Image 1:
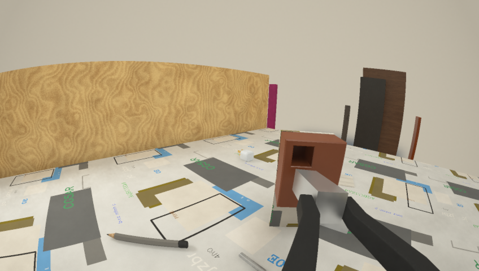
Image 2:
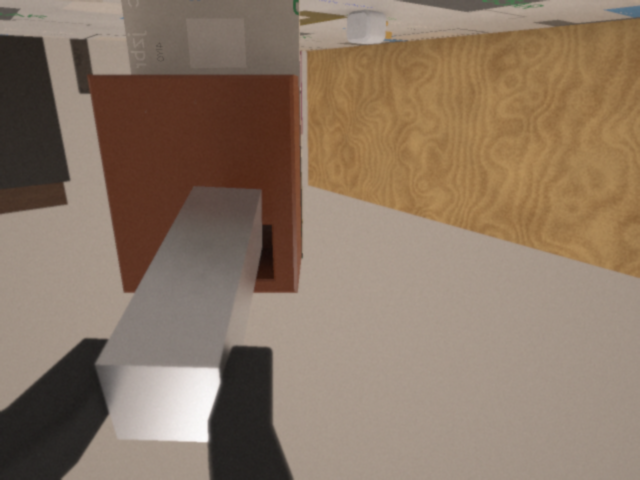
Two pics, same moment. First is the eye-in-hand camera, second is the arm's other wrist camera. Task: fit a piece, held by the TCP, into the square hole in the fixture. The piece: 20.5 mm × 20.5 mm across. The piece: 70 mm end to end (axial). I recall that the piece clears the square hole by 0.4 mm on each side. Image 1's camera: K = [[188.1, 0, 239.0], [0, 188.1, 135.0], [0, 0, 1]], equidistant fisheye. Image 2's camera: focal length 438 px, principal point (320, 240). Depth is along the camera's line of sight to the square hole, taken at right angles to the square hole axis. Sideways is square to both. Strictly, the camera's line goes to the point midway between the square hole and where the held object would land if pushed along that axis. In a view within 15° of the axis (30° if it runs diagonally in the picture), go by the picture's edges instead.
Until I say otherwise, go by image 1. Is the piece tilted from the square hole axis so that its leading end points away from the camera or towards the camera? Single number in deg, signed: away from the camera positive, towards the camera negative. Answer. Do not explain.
11

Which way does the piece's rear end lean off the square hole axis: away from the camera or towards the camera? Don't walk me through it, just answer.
towards

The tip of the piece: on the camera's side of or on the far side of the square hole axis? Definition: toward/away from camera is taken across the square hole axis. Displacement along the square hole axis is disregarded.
far side

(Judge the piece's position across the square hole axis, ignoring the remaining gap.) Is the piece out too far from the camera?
Yes

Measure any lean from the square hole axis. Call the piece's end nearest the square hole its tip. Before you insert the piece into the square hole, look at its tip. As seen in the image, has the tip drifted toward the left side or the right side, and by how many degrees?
The left side, 6 degrees

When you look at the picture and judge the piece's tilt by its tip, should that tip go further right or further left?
The tip should go further right.

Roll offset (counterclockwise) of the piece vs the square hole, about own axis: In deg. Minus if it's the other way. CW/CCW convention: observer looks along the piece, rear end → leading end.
-3

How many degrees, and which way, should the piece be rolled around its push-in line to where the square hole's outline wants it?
3° counterclockwise.
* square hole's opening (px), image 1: (302, 156)
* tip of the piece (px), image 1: (304, 180)
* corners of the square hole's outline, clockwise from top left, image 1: (293, 145), (314, 146), (311, 167), (291, 166)
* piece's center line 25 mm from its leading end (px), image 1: (311, 187)
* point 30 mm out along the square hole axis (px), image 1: (310, 168)
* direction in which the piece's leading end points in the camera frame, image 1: [0.11, -0.01, 0.99]
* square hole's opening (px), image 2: (243, 253)
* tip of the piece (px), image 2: (229, 217)
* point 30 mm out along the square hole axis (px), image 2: (227, 289)
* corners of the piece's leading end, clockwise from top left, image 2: (193, 186), (261, 189), (262, 245), (199, 243)
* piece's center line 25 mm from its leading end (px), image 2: (213, 262)
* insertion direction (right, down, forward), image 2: [0.00, -0.33, 0.94]
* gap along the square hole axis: 15.6 mm
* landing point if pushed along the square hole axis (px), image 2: (238, 204)
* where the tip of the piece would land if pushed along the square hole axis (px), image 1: (301, 173)
